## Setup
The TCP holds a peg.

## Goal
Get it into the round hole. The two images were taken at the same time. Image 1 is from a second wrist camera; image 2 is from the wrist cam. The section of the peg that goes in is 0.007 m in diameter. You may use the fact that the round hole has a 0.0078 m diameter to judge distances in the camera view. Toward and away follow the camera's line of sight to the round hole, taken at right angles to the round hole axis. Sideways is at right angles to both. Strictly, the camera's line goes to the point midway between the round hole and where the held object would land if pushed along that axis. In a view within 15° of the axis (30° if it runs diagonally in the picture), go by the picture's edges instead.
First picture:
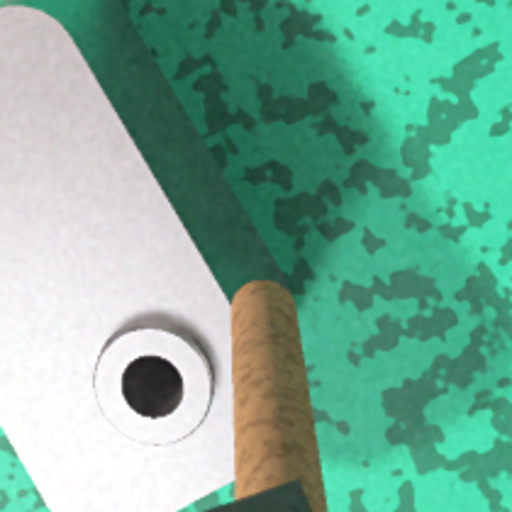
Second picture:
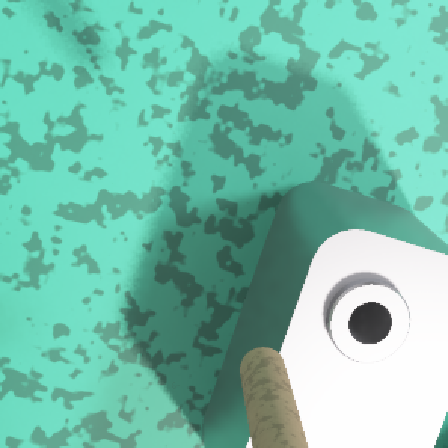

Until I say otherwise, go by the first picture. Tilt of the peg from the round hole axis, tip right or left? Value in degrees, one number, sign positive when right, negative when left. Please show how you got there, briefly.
Tip at (263, 312)
30 mm back along its center line: (275, 442)
If it were straight, that would be at (244, 450)
The difference has a component of 28.7 px right
At about 12.11 px/mm, that's 28.7 / 12.11 = 2.4 mm
Its rear end leans asin(2.4 / 30) = 5° that way, so its tip points left
Answer: -5
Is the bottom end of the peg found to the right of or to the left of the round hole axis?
Right
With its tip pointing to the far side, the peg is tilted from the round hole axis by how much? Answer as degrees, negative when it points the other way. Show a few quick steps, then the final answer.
Tip at (263, 312)
30 mm back along its center line: (275, 442)
If it were straight, that would be at (244, 450)
The difference has a component of 15.3 px to the near side
At about 11.56 px/mm, that's 15.3 / 11.56 = 1.3 mm
Its rear end leans asin(1.3 / 30) = 2° that way, so its tip points to the far side
Answer: 2
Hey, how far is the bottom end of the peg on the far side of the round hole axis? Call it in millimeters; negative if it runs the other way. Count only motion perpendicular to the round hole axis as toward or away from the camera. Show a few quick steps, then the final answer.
The first picture: tip at (263, 312), round hole at (152, 386)
The second picture: tip at (262, 369), round hole at (370, 323)
Let g be the gap along the axis, d the offset away from the first picture's camera, and s the offset to the right in the first picture
s ≈ 10.2 mm
In the first picture it looks -10.6 mm out along the axis: 0.43 g + 0.9 d - 0.06 s = -10.6
In the second picture it looks -17.5 mm across the axis (right is positive): 0.99 d + 0.13 s = -17.5
Solving: g = 16.6 mm, d = -19.0 mm
Answer: -19.0
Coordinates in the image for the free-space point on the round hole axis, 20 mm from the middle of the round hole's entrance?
(126, 470)
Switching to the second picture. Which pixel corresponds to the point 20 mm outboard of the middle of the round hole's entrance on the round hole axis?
(406, 375)
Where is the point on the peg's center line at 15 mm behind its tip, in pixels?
(272, 413)
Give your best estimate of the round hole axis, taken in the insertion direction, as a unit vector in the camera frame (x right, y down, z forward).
[-0.12, -0.11, 0.99]
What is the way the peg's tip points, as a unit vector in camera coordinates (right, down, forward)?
[-0.04, -0.06, 1.00]
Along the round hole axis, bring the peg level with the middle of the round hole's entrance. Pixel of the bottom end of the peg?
(246, 326)
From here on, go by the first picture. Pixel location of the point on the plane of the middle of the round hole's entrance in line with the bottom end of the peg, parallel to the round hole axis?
(271, 258)
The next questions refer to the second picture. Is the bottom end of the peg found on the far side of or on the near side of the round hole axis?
Near side
